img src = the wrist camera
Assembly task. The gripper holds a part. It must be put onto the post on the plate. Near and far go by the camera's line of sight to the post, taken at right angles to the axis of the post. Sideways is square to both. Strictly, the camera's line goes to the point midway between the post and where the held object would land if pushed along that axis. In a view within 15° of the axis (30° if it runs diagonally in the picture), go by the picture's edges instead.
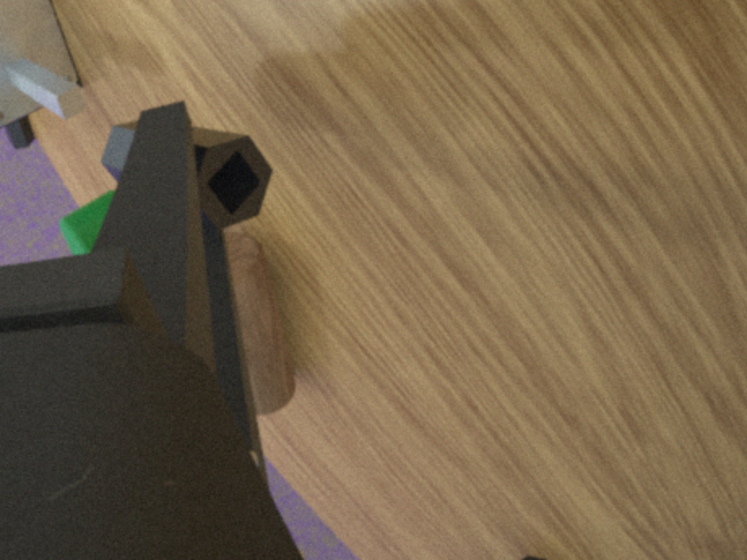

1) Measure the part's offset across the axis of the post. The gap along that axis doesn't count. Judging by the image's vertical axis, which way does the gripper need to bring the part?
Up
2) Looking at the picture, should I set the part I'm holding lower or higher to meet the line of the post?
higher
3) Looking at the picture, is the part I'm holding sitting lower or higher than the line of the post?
lower
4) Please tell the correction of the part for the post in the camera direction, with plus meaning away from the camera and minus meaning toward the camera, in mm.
+2.9 mm
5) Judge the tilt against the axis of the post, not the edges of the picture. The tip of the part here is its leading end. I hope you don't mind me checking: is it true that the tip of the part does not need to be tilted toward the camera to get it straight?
No
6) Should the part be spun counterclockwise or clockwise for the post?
Clockwise
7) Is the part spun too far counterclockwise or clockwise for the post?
Counterclockwise
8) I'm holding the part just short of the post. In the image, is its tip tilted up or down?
Down
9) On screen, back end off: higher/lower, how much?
Higher, 6°
